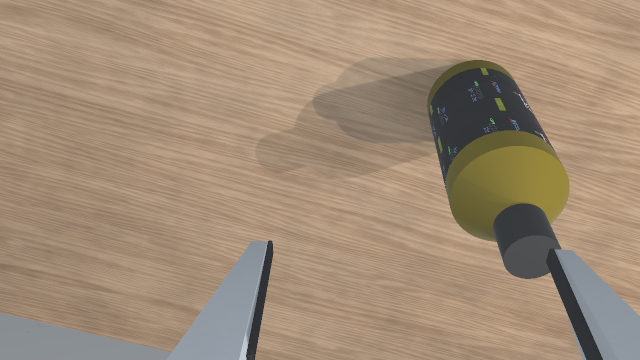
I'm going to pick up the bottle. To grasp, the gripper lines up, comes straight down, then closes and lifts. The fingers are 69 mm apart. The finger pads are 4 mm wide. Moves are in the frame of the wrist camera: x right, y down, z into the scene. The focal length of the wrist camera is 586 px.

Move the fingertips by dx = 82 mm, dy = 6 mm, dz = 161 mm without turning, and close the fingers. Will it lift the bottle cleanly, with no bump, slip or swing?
Yes

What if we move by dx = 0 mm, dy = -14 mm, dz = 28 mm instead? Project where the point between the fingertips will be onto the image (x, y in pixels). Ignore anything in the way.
(394, 191)

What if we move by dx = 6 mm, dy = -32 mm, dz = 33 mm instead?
(412, 134)

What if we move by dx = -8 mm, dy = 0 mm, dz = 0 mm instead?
(375, 250)

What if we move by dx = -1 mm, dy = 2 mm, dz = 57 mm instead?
(380, 237)

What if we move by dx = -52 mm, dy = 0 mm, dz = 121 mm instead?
(254, 218)

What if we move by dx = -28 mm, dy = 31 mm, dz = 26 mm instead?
(301, 342)

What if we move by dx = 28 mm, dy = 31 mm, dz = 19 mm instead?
(495, 349)

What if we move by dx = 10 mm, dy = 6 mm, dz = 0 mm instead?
(447, 273)
